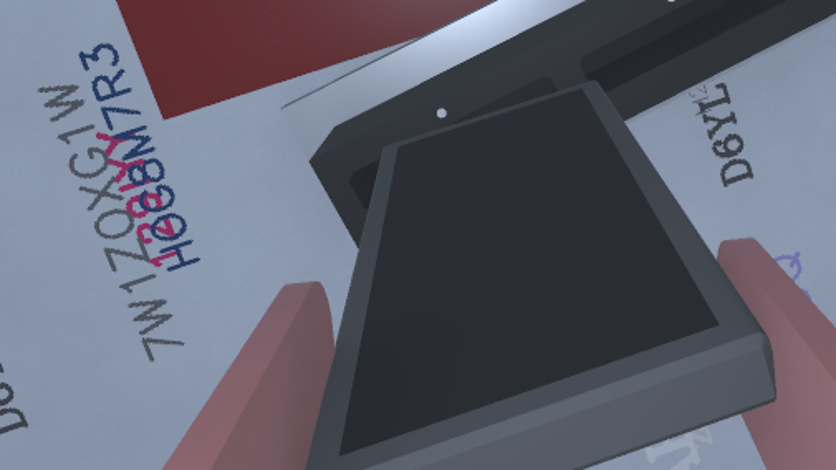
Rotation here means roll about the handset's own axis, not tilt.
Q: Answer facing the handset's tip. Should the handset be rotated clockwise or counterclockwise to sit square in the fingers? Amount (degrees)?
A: counterclockwise, 13°
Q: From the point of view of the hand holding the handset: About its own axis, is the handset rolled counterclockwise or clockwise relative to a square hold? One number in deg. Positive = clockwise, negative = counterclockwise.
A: -13
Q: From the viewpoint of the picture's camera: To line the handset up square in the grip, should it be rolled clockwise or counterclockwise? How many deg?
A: clockwise, 13°
